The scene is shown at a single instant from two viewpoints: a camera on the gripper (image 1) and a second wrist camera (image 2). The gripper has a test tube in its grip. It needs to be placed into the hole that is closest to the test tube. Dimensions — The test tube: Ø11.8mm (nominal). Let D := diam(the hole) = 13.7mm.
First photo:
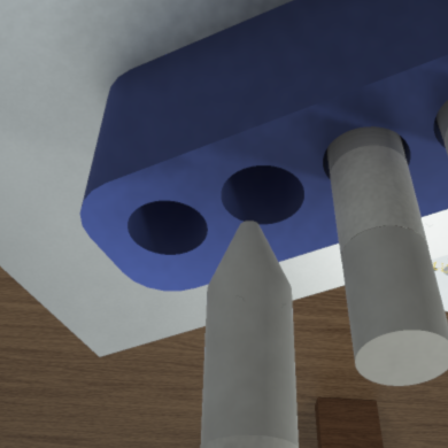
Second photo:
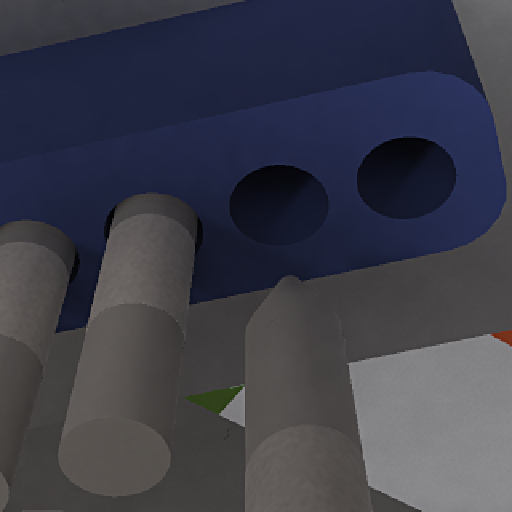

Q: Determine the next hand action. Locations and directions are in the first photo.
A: Tilt the test tube's back end 10° toward the viewer, pivoting on its tip. Move the test tube 2.2 mm to the right and 4.1 mm away from the viewer. Then slide it straight in.
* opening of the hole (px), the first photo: [262, 196]
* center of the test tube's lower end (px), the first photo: [249, 226]
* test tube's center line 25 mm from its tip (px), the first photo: [249, 393]
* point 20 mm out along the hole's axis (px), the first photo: [265, 296]
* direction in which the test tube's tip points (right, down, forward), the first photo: [0.01, -0.77, 0.64]
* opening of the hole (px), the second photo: [279, 206]
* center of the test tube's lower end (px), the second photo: [289, 285]
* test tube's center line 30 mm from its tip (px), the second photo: [304, 461]
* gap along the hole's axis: 10.4 mm
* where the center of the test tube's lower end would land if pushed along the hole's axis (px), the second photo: [289, 231]
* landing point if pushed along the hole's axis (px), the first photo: [249, 178]
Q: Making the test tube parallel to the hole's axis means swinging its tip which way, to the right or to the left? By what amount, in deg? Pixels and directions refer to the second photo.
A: right, 2°
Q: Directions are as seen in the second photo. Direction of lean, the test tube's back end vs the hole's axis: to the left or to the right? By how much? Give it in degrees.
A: right, 2°
